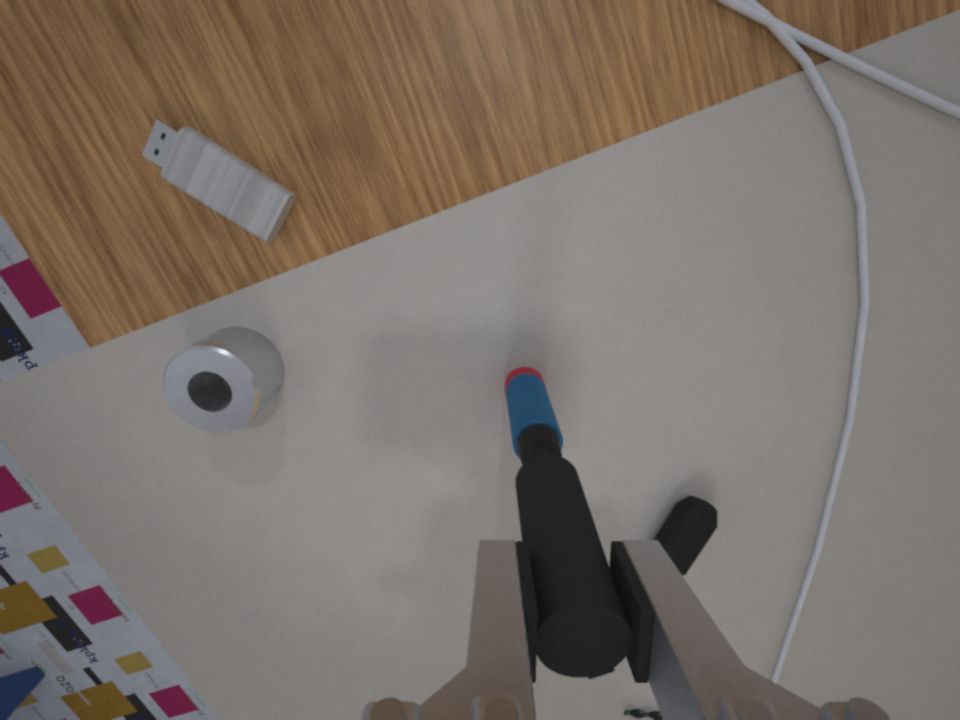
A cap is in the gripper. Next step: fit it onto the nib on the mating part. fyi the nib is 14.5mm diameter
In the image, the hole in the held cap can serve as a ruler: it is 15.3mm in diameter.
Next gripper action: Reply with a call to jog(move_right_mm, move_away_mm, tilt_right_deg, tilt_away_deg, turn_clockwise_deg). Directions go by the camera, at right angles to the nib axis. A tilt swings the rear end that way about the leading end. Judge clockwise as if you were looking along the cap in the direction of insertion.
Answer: jog(0.1, -0.2, 0, 0, 0)
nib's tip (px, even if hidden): (543, 467)
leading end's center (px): (546, 481)
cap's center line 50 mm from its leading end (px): (579, 626)
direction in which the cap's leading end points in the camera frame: [0.00, -0.34, 0.94]
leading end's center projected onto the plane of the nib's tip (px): (543, 468)
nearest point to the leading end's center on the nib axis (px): (546, 480)
